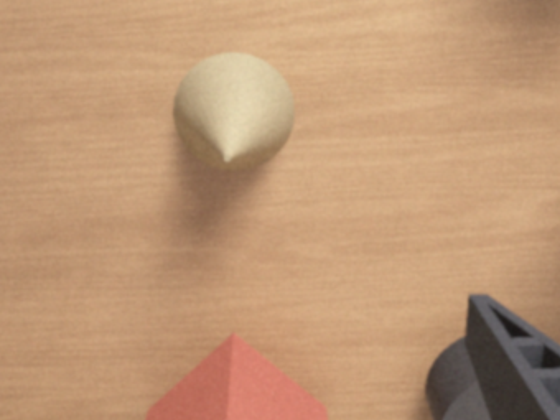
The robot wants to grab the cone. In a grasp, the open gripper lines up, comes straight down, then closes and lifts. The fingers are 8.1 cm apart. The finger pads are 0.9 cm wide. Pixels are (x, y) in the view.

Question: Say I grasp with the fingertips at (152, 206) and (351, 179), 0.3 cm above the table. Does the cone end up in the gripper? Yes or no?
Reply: No
